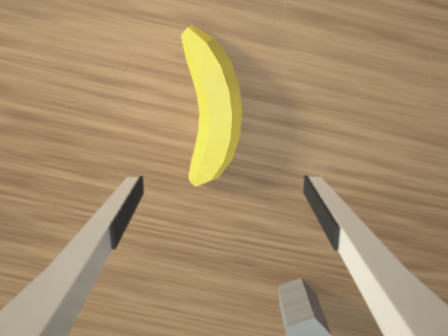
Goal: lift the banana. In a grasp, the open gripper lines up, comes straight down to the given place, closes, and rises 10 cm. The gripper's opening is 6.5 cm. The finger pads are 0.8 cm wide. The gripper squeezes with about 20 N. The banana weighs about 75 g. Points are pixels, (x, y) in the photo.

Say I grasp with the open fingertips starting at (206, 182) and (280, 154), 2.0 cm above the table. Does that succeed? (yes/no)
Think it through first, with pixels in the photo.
Way in: a finger hits the banana at (204, 179).
Answer: no
